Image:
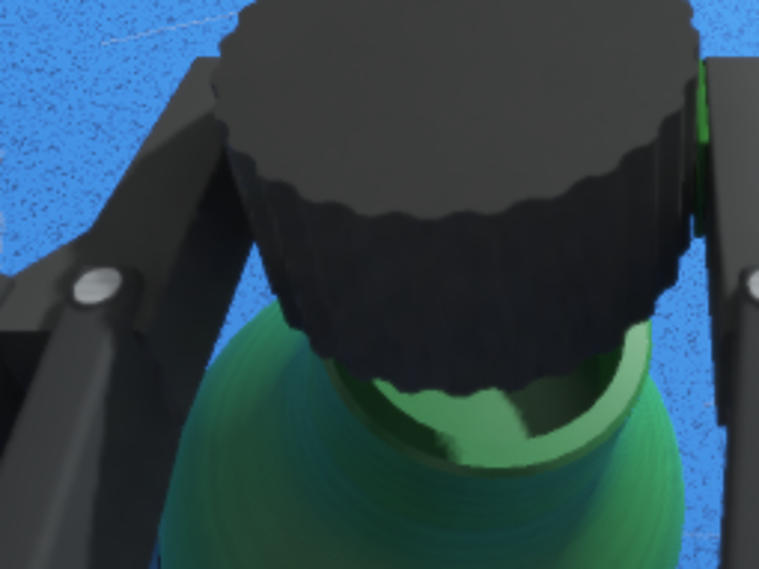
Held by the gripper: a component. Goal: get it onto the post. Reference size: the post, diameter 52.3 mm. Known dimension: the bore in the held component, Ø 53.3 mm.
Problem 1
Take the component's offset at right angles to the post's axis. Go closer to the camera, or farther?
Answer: Farther.

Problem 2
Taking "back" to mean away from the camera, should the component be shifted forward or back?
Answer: back

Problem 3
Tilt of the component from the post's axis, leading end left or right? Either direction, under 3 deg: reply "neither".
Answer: right

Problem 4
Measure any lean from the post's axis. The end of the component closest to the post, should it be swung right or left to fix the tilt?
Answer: It should be swung left.
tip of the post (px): [492, 309]
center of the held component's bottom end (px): [483, 212]
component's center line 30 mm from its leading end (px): [461, 39]
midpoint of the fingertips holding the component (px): [489, 105]
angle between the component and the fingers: 90 deg
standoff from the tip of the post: 26.1 mm
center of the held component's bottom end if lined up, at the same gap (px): [526, 203]
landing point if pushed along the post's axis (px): [452, 319]
